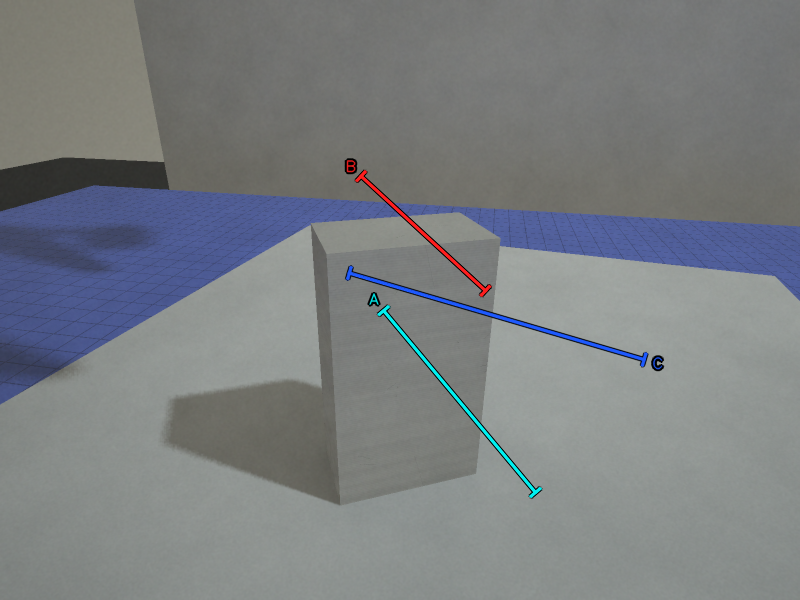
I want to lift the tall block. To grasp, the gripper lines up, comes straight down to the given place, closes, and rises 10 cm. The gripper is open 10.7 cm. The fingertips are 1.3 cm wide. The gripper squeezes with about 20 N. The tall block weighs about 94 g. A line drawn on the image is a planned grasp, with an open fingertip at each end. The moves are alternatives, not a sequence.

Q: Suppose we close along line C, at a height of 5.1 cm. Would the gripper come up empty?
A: Yes.

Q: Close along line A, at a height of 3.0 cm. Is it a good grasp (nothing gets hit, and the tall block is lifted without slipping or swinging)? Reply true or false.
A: true
